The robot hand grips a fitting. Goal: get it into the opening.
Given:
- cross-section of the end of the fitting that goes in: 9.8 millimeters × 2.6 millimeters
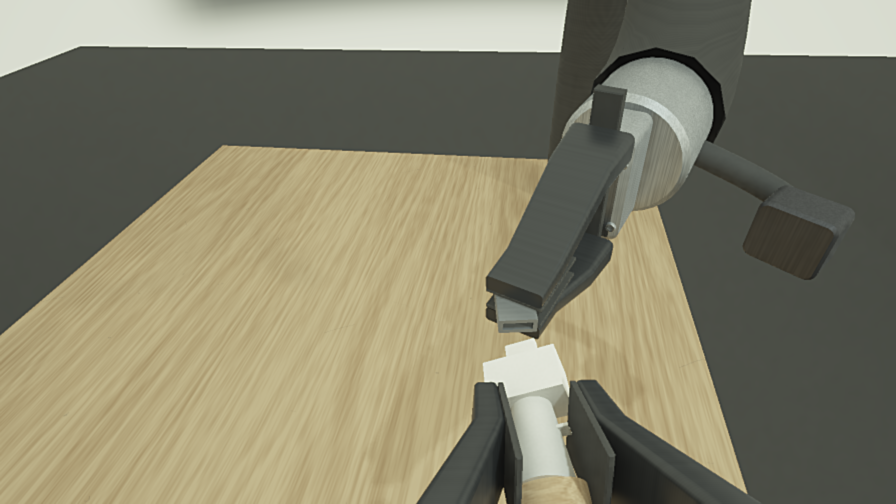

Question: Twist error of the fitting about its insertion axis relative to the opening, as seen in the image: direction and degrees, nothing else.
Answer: counterclockwise 19.2°

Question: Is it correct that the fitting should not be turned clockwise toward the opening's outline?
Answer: No

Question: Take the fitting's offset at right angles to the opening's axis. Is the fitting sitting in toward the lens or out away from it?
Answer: in

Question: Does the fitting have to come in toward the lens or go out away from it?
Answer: out

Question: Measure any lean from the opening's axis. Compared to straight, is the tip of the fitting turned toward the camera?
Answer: No

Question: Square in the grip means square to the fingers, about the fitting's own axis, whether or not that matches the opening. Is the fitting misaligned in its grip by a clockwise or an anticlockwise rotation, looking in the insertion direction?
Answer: Anticlockwise

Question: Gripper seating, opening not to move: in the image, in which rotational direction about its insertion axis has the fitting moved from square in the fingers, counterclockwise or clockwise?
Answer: Counterclockwise

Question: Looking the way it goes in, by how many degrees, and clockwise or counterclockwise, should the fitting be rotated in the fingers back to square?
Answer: It should be rotated 22.2° clockwise back to square.
